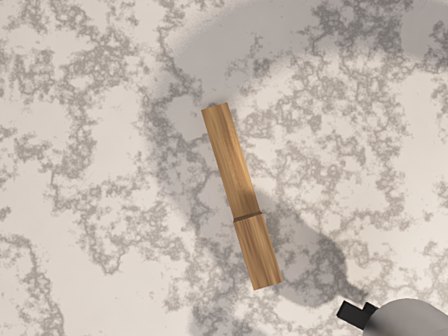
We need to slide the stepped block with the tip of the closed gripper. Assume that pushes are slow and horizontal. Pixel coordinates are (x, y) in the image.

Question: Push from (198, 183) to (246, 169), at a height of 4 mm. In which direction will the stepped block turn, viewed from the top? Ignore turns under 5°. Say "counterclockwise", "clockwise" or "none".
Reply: clockwise
